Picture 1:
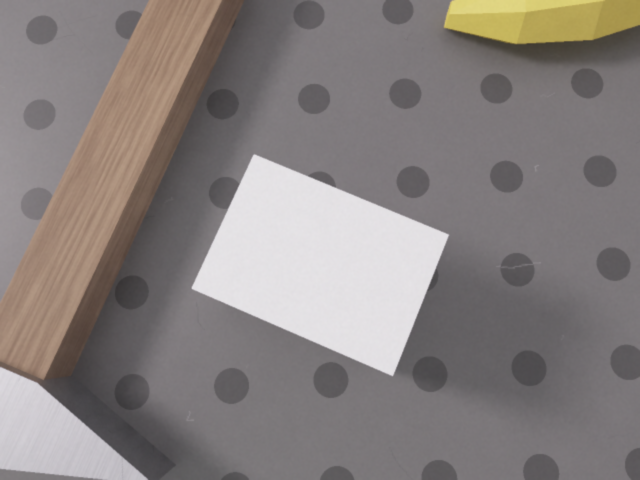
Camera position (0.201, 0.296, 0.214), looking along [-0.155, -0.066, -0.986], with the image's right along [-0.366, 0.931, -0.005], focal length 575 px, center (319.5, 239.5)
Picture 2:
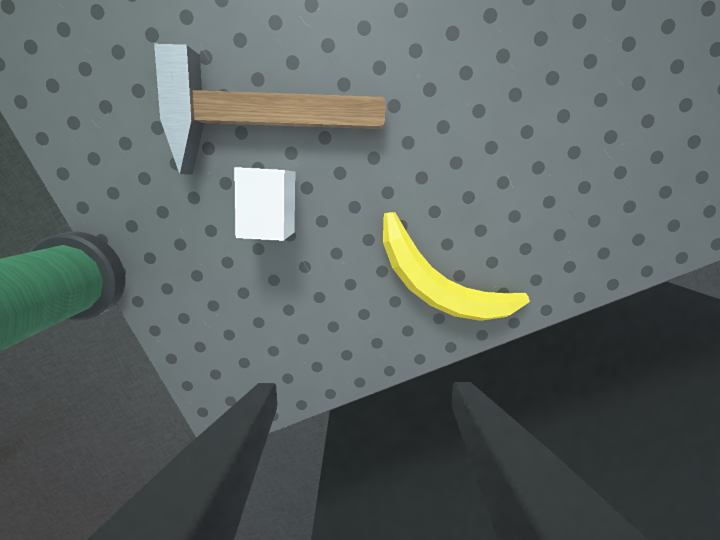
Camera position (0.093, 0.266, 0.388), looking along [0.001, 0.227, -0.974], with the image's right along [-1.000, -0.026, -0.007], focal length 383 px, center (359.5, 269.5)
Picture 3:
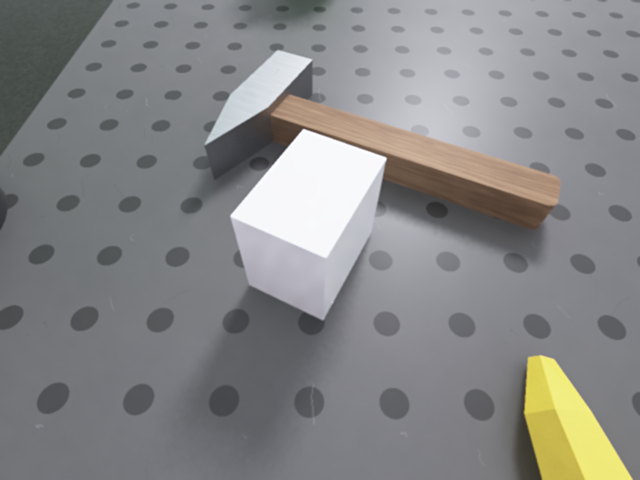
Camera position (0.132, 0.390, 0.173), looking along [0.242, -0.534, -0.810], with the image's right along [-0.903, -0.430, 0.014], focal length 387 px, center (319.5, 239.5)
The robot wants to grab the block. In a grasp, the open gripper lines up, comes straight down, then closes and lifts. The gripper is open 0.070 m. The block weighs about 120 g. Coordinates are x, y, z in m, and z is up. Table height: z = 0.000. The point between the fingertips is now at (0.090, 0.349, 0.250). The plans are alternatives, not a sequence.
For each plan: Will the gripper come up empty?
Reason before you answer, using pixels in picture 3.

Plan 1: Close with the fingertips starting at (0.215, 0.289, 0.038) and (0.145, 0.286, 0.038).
Open fingertips: (248, 187) and (389, 236)
Their height above the table: 0.038 m
Way in: clear.
The fingers overlap it by 0.017 m from their tips.
Width at the pads: 0.042 m
Once gripped, the pads press on it head-on.
Weight: about 120 g
Center of mass: (313, 225), 0.001 m horizontally from the middle of where it's gripped
The pads can hold that.
Answer: No

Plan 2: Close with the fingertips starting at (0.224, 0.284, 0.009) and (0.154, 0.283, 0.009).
Open fingertips: (247, 214) and (367, 260)
Their height above the table: 0.009 m
Way in: clear.
The fingers overlap it by 0.046 m from their tips.
Width at the pads: 0.042 m
Once gripped, the pads press on it head-on.
Weight: about 120 g
Center of mass: (313, 225), 0.005 m horizontally from the middle of where it's gripped
The pads can hold that.
Answer: No

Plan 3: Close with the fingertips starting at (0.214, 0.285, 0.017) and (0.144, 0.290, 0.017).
Open fingertips: (259, 211) and (382, 269)
Their height above the table: 0.017 m
Way in: clear.
The fingers overlap it by 0.037 m from their tips.
Width at the pads: 0.042 m
Once gripped, the pads press on it head-on.
Weight: about 120 g
Center of mass: (313, 225), 0.002 m horizontally from the middle of where it's gripped
The pads can hold that.
Answer: No
